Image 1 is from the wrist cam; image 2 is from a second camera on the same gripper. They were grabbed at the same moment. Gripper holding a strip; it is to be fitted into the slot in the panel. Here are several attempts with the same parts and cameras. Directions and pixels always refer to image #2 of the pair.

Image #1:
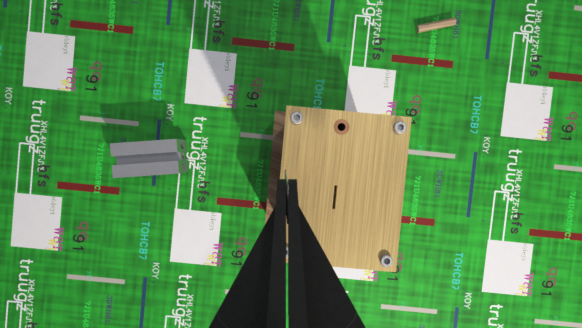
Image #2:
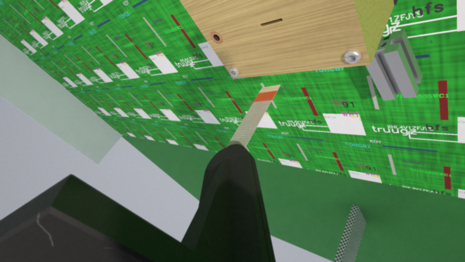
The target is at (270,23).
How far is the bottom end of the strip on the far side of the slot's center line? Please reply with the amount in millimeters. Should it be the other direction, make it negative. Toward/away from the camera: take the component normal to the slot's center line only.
20.4

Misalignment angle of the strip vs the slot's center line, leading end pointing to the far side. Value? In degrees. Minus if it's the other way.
3

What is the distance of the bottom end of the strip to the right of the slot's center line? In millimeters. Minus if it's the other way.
15.6
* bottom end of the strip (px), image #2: (271,86)
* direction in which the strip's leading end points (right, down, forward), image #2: [0.47, -0.76, 0.46]

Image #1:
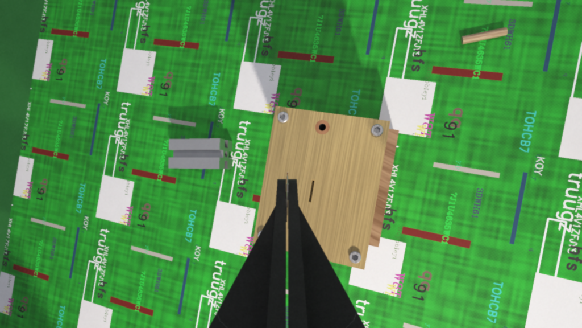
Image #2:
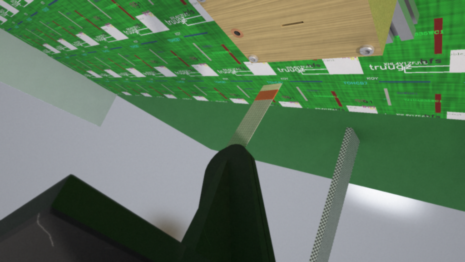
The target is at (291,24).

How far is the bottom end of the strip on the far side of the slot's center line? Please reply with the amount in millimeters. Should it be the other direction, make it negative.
7.2

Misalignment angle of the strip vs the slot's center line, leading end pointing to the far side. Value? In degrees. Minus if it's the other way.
12
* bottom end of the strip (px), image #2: (272,84)
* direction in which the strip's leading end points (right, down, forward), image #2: [0.48, -0.77, 0.42]

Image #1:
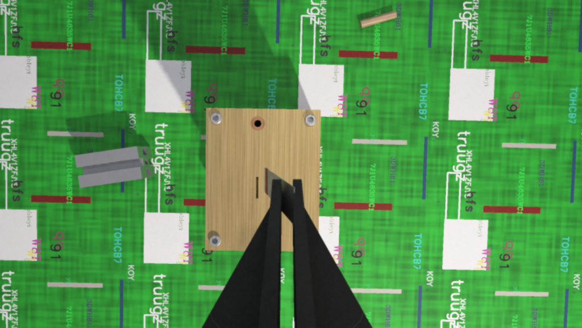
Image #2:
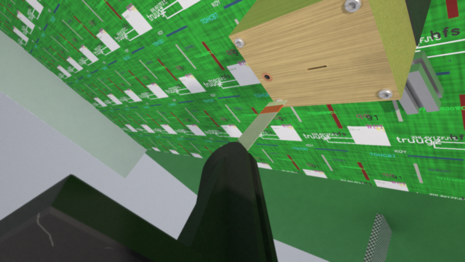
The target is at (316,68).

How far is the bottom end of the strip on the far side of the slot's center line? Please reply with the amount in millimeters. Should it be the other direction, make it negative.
1.1

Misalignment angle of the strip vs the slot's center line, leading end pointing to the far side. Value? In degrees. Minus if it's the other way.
11

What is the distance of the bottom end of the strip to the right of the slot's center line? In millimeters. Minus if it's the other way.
-9.1
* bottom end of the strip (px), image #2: (278,101)
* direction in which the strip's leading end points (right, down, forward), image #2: [0.55, -0.61, 0.57]

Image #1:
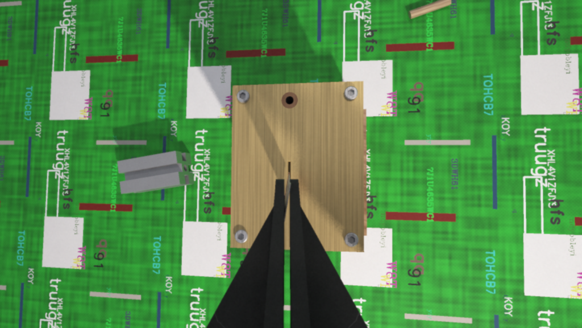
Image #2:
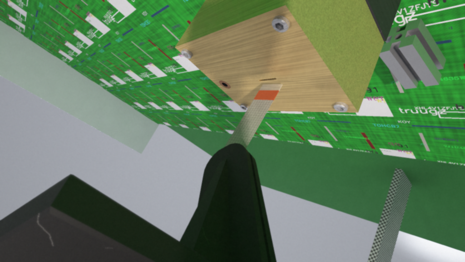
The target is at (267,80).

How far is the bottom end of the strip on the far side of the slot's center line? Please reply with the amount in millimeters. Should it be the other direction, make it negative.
-3.3

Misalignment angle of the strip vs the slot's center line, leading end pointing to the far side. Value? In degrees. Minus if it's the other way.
9

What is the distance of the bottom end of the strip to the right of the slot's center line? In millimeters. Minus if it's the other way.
3.2
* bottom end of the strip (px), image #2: (272,84)
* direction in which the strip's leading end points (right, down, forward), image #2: [0.48, -0.77, 0.42]
